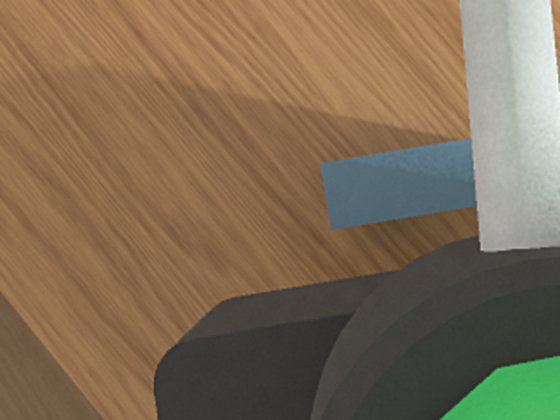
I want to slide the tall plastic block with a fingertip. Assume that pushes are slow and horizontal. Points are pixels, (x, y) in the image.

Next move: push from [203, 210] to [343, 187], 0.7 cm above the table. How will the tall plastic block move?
It slides along with almost no turn.

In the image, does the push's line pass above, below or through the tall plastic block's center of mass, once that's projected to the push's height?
Through it

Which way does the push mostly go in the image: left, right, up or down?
right
